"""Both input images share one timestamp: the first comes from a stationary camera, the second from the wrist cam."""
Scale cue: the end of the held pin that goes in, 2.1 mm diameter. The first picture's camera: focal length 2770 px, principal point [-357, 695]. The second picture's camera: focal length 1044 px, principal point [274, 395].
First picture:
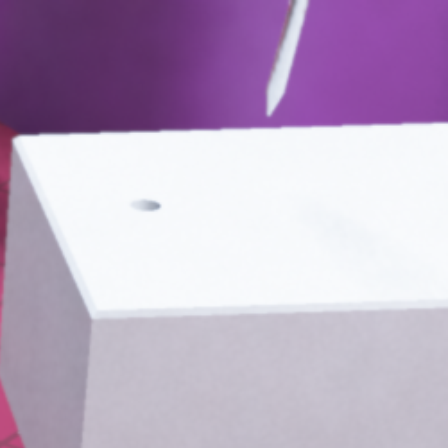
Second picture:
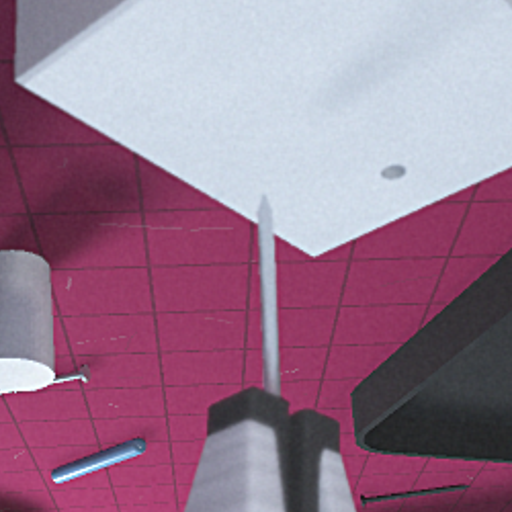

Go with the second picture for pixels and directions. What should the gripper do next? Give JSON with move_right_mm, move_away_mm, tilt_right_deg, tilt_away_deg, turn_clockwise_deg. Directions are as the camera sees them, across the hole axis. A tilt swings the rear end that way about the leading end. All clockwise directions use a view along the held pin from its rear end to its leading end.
{"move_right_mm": 18.6, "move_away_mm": 7.8, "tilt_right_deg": 1, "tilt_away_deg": 8, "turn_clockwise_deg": 0}
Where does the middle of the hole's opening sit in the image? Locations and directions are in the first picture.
[145, 205]
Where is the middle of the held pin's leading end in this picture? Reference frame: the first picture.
[268, 115]
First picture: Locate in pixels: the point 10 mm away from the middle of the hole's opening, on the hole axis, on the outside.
[152, 124]
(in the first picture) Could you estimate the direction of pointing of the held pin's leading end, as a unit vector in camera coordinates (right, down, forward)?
[-0.12, 0.80, 0.58]
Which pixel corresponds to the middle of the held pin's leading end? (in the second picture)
[264, 194]
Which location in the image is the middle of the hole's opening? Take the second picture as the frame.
[393, 172]
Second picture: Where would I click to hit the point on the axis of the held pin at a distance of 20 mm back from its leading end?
[269, 313]
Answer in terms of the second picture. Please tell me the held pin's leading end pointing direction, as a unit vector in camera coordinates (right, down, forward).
[-0.04, -0.86, 0.51]
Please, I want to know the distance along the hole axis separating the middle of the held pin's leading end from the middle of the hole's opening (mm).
6.3 mm
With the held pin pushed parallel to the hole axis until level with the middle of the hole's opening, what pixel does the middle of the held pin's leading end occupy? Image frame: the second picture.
[261, 156]
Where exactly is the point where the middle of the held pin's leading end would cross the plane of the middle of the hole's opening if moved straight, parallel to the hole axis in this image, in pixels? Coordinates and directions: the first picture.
[262, 165]
